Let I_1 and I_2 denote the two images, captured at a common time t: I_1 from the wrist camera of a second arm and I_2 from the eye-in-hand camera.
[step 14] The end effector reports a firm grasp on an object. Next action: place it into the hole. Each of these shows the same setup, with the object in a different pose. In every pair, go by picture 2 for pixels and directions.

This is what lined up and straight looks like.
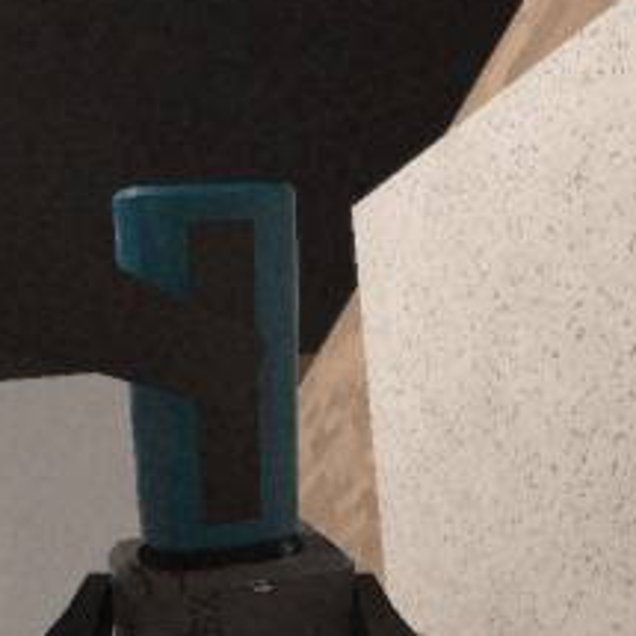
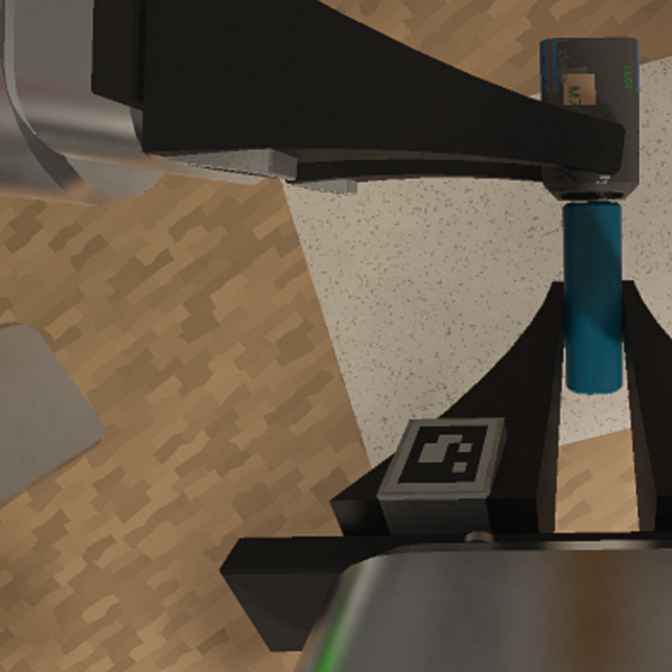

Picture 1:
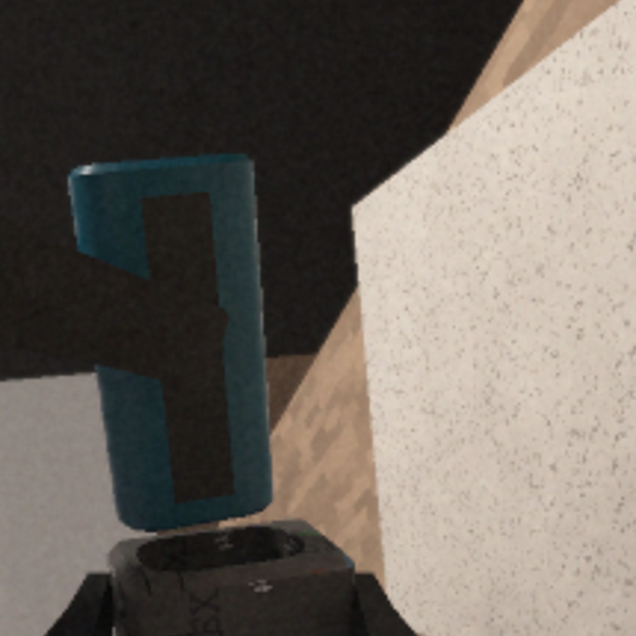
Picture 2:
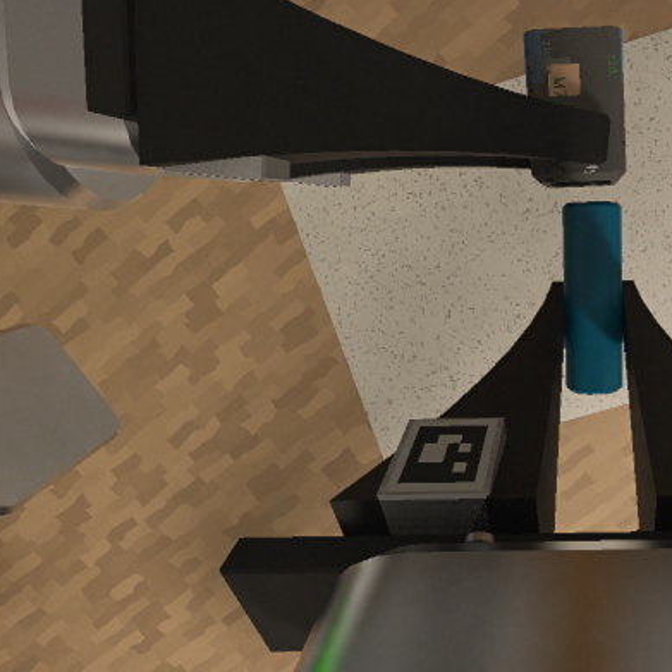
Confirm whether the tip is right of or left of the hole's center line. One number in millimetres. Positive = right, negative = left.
3.3
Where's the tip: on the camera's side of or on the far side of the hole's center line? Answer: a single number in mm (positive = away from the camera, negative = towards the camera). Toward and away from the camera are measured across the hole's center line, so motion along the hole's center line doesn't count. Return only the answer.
-3.6
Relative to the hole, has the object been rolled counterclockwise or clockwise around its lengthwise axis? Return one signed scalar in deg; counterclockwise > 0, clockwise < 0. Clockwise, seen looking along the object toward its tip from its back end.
0.0
